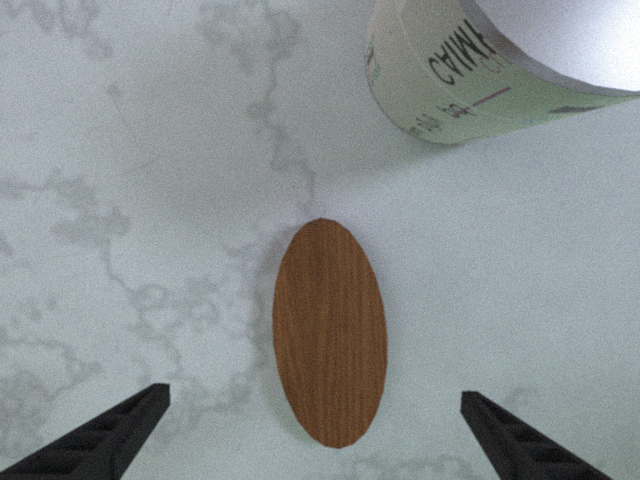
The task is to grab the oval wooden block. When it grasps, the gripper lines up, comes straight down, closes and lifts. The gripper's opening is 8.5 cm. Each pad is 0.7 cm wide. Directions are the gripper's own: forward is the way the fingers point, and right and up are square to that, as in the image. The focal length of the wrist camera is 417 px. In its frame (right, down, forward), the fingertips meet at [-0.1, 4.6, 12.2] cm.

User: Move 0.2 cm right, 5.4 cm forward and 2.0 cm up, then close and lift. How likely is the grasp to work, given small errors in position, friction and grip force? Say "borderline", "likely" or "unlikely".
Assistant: unlikely
